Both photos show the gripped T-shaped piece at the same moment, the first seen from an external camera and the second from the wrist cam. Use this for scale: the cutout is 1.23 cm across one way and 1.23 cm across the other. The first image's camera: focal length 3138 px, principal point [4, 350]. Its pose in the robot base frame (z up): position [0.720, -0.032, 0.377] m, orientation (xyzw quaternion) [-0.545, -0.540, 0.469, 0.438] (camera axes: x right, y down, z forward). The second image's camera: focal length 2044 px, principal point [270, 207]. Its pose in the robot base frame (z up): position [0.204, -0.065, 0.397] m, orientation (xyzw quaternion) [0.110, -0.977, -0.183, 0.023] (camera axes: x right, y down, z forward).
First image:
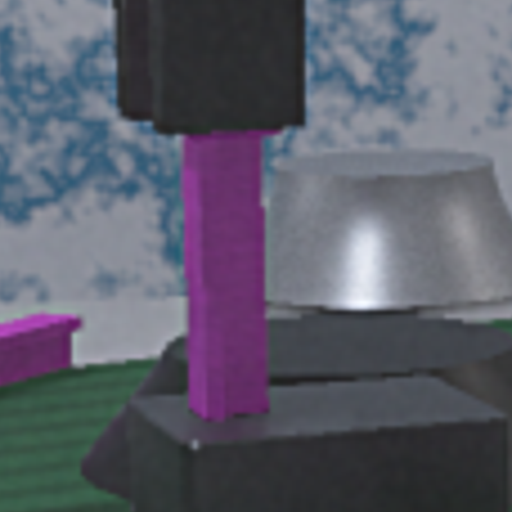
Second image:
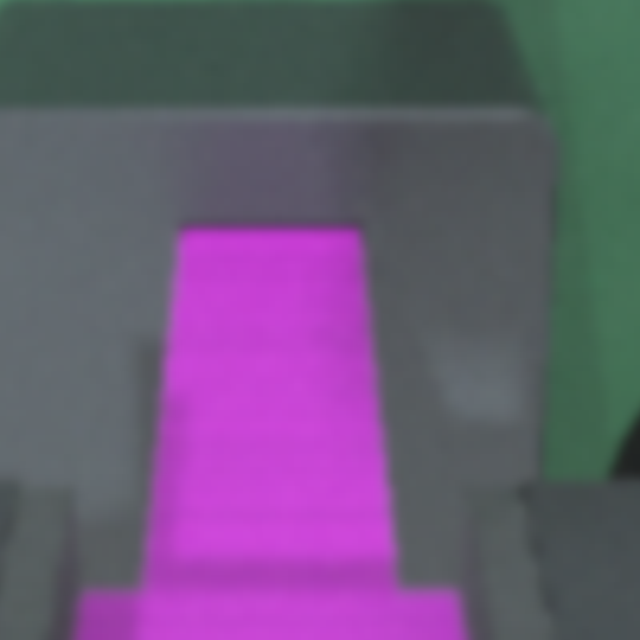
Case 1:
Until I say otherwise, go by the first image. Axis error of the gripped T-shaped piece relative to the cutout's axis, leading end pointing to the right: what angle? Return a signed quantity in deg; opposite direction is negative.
0
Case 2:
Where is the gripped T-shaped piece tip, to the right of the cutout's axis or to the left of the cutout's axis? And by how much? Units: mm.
0.0 mm
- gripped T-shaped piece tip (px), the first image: [231, 411]
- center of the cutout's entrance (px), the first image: [231, 412]
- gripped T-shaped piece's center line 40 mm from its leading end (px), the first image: [225, 179]
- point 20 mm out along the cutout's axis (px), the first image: [228, 297]
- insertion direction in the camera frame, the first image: [0.04, 0.98, 0.18]
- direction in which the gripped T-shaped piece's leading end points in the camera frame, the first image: [0.04, 0.98, 0.18]
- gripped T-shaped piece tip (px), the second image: [270, 309]
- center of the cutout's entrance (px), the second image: [270, 309]
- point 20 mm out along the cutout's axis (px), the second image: [272, 447]
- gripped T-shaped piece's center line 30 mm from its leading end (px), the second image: [270, 535]
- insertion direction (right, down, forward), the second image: [0.00, -0.36, 0.93]
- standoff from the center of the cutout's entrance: 0.2 mm
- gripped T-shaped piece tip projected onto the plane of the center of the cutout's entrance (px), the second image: [270, 308]
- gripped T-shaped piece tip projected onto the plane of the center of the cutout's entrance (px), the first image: [231, 412]
